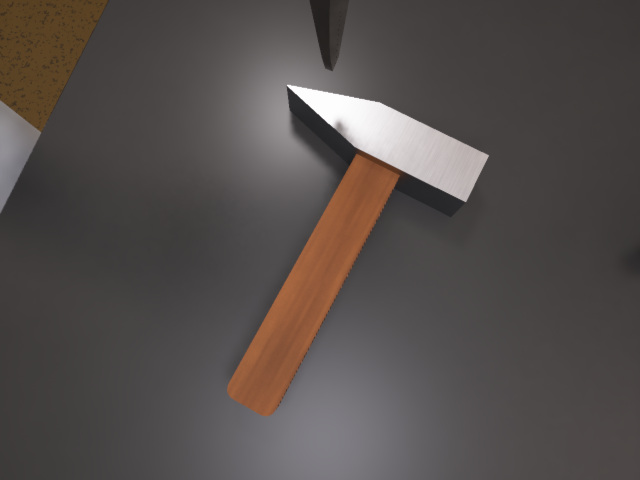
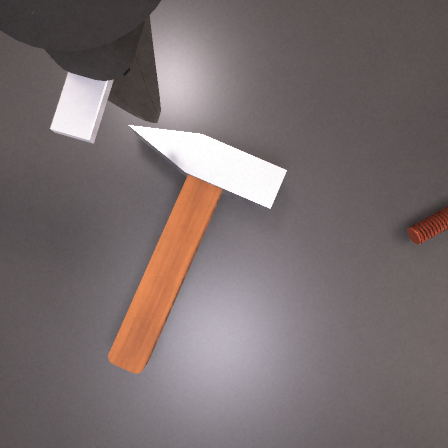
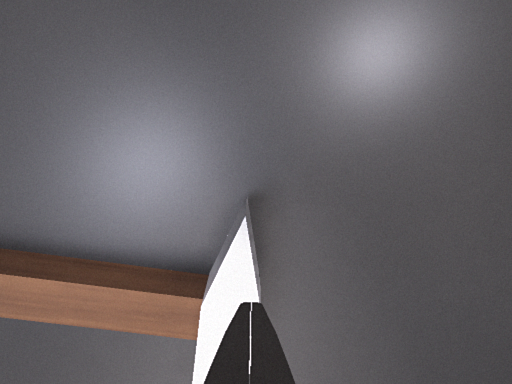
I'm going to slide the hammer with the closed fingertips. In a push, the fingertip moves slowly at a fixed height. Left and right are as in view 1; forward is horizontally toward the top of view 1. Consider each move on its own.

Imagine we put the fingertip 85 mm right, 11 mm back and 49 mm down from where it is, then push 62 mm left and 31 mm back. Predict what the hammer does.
It slides, and turns clockwise by about 20° (seen from above).

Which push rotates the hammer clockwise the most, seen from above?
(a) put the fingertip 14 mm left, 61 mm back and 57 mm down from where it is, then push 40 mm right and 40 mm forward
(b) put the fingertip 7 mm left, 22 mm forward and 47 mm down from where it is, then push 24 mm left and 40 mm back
(a)

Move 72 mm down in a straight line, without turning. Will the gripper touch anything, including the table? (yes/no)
yes
